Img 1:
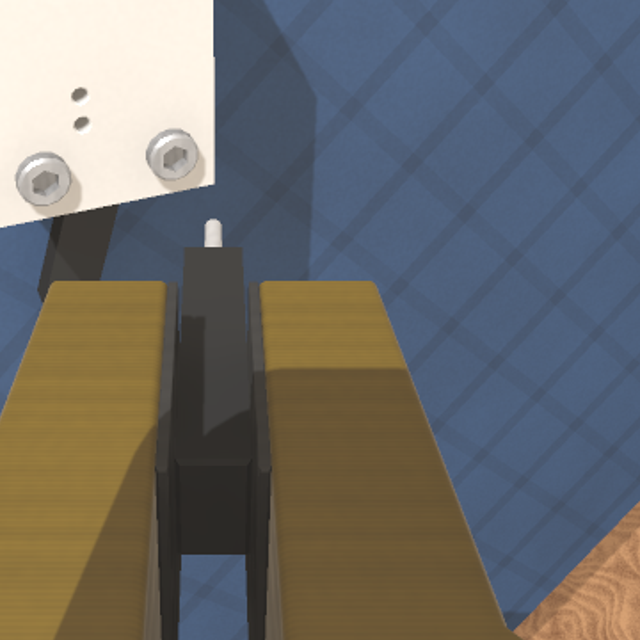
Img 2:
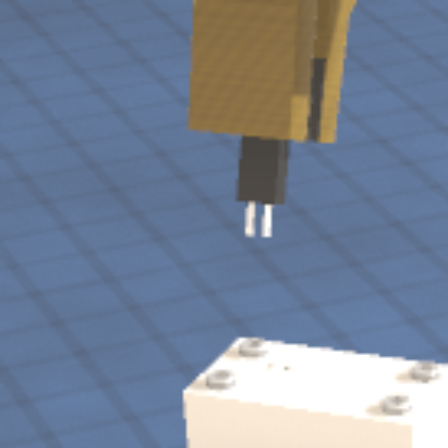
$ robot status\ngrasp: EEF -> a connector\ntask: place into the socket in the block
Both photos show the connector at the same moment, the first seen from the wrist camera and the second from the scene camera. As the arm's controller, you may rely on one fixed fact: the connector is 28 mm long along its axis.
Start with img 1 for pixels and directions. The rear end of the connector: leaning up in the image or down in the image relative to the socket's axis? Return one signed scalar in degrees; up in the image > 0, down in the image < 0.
-1
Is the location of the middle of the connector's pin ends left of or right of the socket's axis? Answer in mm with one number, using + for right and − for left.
4
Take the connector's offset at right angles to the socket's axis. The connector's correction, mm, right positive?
-4 mm
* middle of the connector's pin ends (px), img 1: (213, 243)
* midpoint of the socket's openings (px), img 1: (81, 110)
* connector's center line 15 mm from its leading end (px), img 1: (213, 360)
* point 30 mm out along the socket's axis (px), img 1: (173, 254)
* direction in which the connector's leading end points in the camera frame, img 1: [0.00, -0.45, 0.89]
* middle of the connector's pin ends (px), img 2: (257, 235)
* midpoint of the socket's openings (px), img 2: (276, 367)
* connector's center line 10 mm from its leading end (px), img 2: (262, 182)
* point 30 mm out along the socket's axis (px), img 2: (266, 225)
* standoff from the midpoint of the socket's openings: 29 mm
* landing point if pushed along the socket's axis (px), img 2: (267, 375)
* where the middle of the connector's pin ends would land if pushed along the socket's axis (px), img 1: (115, 106)
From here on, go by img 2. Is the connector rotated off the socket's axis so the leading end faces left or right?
left
